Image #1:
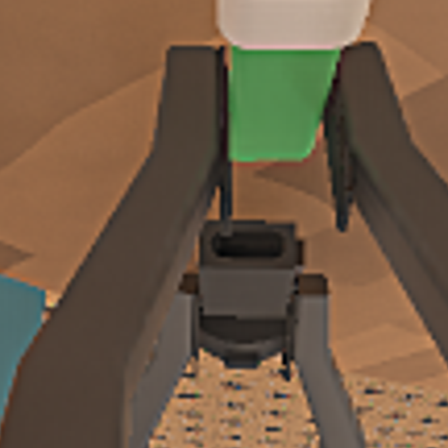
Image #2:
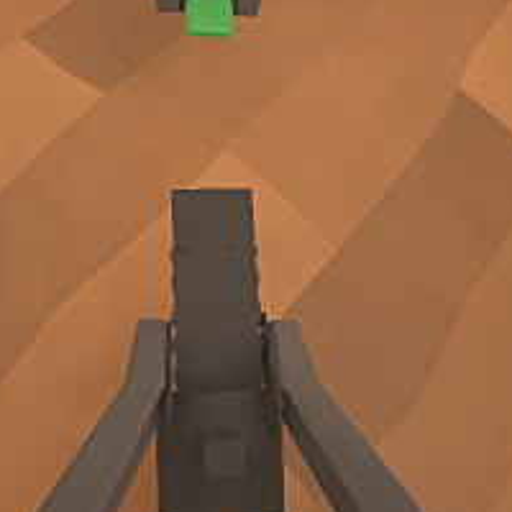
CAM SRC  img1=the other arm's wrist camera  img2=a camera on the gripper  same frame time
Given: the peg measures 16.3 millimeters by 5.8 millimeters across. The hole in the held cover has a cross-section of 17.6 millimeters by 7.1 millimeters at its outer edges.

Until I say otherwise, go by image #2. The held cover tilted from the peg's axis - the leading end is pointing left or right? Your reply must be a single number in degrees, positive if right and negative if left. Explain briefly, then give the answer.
Leading end at (210, 194)
50 mm back along its center line: (217, 368)
If it were straight, that would be at (210, 368)
The difference has a component of 6.9 px right
At about 3.65 px/mm, that's 6.9 / 3.65 = 1.9 mm
Its rear end leans asin(1.9 / 50) = 2° that way, so its leading end points left
So: -2
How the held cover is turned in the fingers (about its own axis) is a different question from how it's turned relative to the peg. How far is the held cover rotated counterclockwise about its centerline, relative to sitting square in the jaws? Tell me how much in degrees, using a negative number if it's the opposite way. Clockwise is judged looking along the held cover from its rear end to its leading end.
1
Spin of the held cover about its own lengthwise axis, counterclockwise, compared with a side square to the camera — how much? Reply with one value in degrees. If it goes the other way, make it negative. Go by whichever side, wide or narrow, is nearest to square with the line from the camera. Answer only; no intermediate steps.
-4
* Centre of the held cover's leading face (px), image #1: (248, 244)
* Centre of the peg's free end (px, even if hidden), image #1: (267, 148)
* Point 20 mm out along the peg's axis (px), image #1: (260, 185)
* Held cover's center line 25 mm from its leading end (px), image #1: (246, 271)
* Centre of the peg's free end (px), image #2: (209, 34)
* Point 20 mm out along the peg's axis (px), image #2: (210, 87)
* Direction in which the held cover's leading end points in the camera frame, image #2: [-0.02, -0.94, 0.33]
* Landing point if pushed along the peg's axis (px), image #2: (208, 32)
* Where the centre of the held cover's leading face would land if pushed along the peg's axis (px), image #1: (264, 157)
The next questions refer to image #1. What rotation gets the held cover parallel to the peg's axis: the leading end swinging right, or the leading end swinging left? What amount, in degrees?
Right, 2°
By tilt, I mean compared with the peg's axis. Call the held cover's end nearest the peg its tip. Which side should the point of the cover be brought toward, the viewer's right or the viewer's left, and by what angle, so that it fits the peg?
The viewer's right, 2°
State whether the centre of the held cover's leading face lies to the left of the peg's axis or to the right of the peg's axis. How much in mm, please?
Left, 0.3 mm
